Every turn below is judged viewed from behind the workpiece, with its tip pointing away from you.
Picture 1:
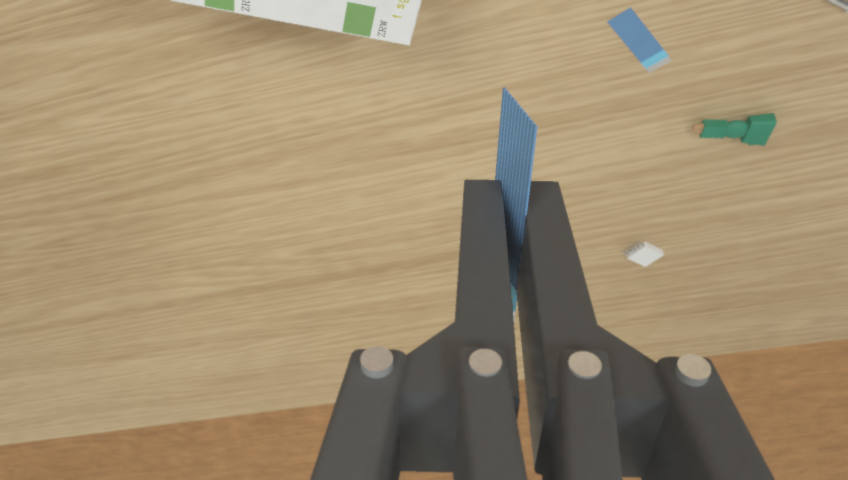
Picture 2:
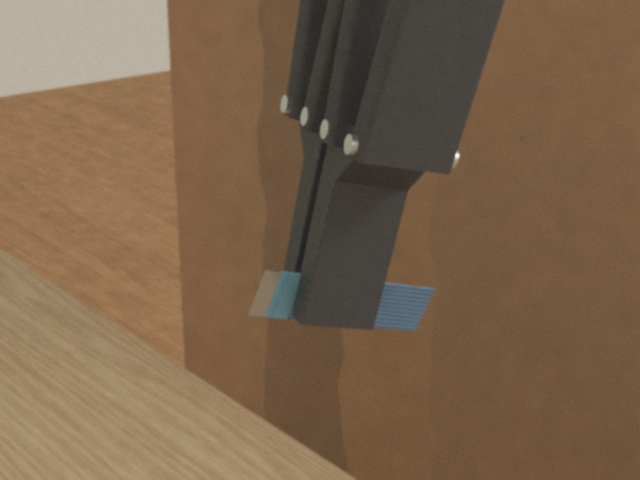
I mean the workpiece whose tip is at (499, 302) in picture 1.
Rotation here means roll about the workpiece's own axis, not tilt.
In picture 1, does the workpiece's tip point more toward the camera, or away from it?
Away

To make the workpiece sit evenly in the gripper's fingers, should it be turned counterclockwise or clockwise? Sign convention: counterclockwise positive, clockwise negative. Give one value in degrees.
-19

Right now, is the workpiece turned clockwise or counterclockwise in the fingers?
Counterclockwise
